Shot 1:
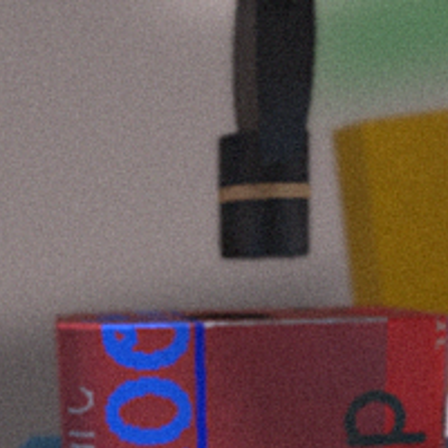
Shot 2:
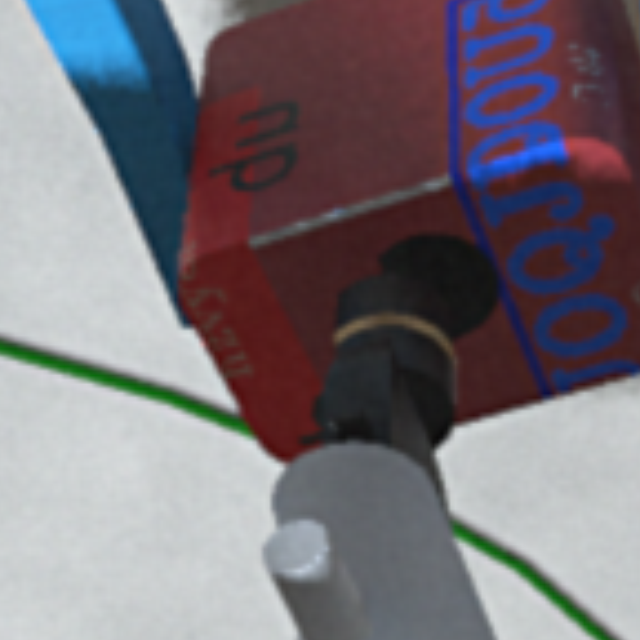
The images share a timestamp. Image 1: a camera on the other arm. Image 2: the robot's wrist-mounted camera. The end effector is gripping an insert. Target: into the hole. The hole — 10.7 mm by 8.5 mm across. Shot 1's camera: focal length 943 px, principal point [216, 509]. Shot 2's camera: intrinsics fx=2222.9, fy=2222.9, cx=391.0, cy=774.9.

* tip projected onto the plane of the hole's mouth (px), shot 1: [272, 316]
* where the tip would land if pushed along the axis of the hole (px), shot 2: [389, 280]
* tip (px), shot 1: [272, 258]
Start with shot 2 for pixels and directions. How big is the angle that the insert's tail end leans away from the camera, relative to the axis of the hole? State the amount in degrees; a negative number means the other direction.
1.9
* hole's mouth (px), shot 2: [433, 288]
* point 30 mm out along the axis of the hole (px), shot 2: [435, 550]
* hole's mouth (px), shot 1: [237, 316]
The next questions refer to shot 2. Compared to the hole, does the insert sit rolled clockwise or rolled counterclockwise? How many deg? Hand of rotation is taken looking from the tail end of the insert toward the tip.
clockwise, 3.3°
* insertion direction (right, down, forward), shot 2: [0.01, -0.76, 0.65]
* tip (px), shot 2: [388, 322]
